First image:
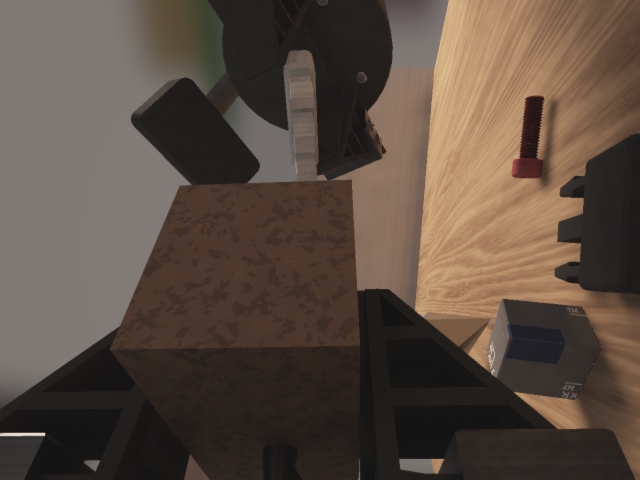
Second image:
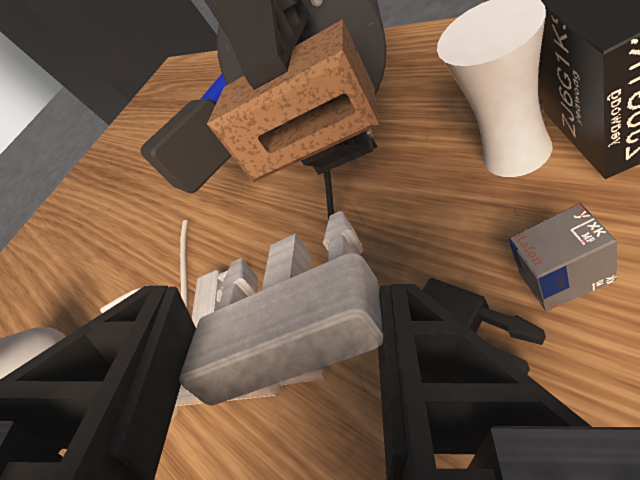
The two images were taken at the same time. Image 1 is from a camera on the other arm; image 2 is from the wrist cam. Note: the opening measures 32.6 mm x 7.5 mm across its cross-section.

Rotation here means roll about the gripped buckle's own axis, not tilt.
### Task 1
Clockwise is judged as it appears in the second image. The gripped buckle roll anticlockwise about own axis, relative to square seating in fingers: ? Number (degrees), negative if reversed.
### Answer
27.7
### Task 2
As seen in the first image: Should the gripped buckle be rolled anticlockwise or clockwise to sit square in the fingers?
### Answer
Anticlockwise
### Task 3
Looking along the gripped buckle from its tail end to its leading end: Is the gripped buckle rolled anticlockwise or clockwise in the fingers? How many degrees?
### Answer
27.7° anticlockwise
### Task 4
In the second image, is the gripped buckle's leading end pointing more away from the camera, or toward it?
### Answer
Away
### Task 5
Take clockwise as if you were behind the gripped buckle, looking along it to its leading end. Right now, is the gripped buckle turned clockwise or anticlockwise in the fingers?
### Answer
Anticlockwise
